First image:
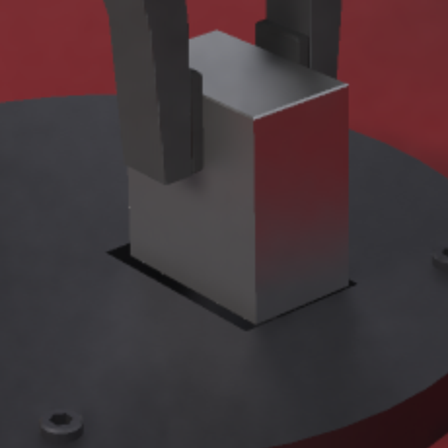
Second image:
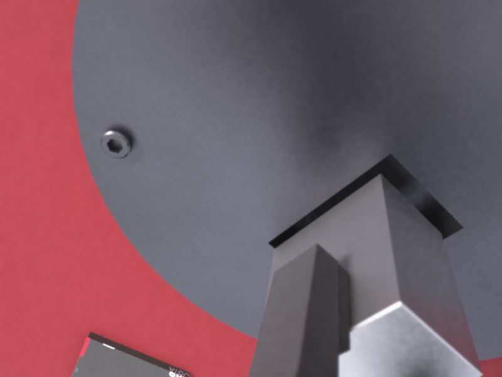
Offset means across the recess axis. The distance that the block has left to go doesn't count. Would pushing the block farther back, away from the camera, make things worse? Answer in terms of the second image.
Yes

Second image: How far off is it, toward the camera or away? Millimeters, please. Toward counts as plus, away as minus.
-1.1 mm

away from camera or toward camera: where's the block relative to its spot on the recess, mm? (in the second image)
away from camera, 1.1 mm

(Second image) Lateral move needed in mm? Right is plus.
1.5 mm

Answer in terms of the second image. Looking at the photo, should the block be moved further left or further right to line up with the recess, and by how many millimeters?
Further right, 1.5 mm

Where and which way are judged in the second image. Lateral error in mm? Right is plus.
-1.5 mm
